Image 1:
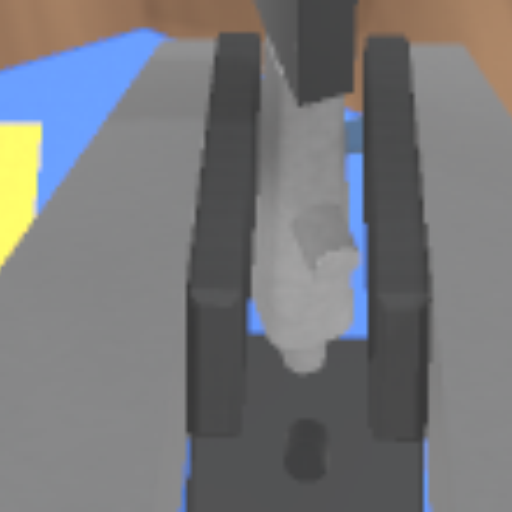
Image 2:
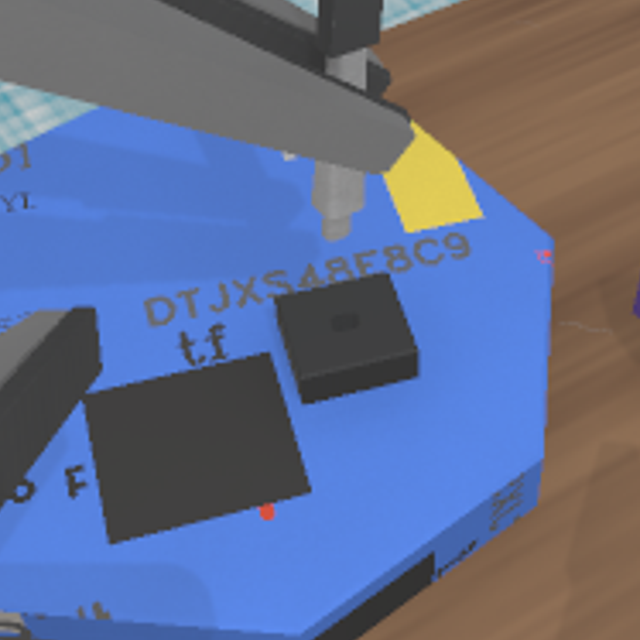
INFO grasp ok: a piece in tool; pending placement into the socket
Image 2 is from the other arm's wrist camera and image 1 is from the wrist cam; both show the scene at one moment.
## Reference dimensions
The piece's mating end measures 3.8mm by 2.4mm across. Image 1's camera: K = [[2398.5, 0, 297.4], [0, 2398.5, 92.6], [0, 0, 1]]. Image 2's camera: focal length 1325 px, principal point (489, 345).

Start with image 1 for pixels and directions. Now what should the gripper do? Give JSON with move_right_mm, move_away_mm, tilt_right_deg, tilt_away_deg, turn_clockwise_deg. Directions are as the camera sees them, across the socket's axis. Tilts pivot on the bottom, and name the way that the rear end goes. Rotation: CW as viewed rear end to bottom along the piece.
{"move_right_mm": 1.3, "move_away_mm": 0.3, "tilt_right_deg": 3, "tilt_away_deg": -6, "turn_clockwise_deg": 20}
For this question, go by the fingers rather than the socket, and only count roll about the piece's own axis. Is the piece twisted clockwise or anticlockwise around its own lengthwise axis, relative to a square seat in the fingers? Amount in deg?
Anticlockwise, 20°
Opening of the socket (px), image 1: (306, 450)
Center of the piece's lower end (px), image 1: (300, 346)
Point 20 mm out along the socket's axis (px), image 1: (325, 320)
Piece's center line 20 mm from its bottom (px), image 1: (302, 150)
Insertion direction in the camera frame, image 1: [-0.05, 0.50, 0.86]
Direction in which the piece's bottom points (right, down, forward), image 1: [-0.01, 0.60, 0.80]
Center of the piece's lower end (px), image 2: (336, 233)
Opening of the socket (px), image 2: (345, 322)
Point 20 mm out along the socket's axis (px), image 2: (338, 220)
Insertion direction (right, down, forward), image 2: [-0.04, 0.62, 0.78]
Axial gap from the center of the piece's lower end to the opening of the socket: 16.5 mm
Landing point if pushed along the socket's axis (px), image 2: (341, 315)
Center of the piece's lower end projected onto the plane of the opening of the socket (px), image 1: (286, 451)
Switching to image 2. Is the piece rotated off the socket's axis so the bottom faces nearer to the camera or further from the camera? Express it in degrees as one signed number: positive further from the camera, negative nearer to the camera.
-4
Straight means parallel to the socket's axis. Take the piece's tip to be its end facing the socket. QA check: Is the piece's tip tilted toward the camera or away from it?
The tip is tilted 4° toward the camera.
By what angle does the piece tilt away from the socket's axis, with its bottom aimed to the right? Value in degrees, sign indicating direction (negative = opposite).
-6
